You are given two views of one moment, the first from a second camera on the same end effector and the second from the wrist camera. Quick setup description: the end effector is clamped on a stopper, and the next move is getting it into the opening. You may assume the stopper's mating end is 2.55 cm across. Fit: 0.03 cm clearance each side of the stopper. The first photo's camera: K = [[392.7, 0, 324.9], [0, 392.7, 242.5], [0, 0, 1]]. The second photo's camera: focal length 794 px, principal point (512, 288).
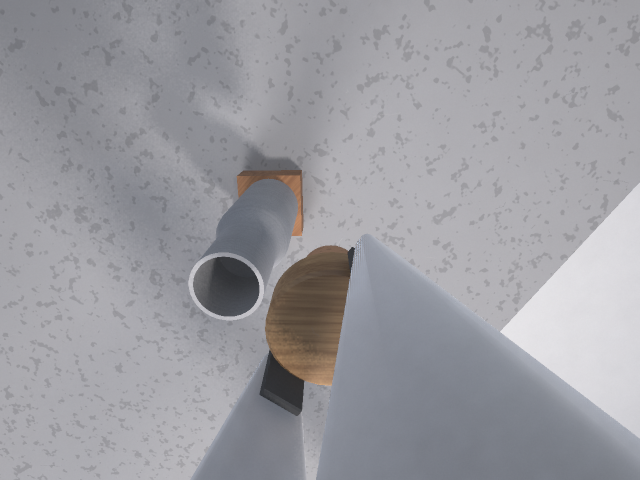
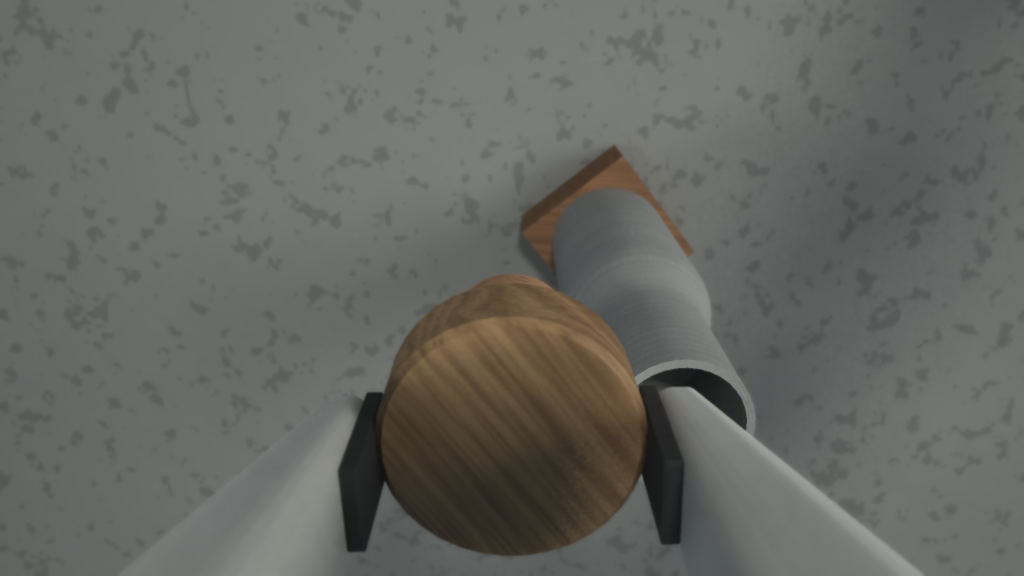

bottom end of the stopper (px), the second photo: (511, 330)
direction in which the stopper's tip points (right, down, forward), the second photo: [0.00, -0.34, 0.94]
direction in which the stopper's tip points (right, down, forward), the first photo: [0.00, -0.34, 0.94]

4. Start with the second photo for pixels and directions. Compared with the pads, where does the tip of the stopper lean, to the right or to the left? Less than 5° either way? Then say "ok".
ok
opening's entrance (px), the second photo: (681, 427)
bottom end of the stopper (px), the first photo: (330, 272)
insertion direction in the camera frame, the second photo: [0.00, -0.34, 0.94]
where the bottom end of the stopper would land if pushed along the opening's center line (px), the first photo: (330, 261)

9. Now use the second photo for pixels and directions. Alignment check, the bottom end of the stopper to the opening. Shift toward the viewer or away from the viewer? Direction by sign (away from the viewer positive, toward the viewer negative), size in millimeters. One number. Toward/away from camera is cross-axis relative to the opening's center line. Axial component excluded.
33

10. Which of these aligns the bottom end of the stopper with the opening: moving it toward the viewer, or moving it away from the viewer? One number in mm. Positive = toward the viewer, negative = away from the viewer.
-33
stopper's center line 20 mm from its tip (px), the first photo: (331, 299)
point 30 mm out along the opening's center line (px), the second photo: (717, 520)
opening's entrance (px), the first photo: (226, 287)
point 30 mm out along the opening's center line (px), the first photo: (204, 328)
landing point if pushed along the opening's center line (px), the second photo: (511, 308)
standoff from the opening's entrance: 10 mm
